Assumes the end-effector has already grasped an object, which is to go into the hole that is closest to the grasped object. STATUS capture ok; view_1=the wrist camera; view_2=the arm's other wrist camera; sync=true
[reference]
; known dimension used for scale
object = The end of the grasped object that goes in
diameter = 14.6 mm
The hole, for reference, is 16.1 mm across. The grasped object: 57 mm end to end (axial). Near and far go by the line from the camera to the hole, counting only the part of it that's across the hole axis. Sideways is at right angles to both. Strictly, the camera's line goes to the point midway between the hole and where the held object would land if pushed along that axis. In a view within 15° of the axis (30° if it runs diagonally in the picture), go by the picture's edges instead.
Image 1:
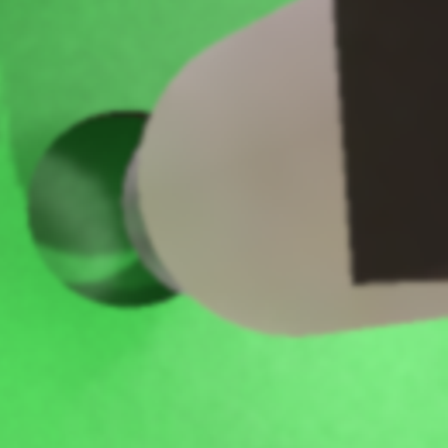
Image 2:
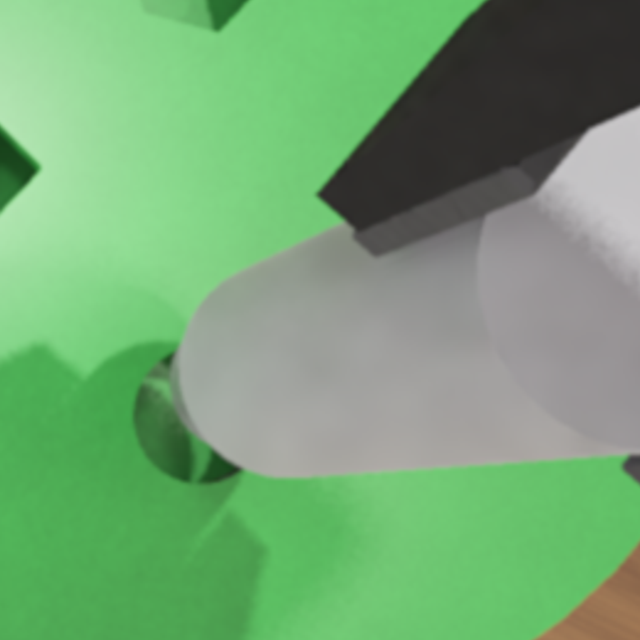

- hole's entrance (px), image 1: (127, 208)
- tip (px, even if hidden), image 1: (217, 204)
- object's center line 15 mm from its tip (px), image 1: (320, 171)
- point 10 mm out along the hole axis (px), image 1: (173, 185)
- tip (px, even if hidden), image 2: (234, 382)
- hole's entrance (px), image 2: (201, 415)
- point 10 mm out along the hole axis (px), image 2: (241, 412)
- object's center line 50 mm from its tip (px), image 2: (573, 293)
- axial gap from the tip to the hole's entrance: 11 mm
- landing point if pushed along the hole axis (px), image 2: (193, 387)
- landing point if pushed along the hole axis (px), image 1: (165, 227)
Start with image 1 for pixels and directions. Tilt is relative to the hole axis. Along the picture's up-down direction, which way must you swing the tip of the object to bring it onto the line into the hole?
Downward
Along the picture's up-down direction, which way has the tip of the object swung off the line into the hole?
Upward
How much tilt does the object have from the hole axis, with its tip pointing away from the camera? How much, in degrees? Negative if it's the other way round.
-2
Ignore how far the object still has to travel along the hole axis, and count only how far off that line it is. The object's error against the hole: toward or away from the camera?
Away
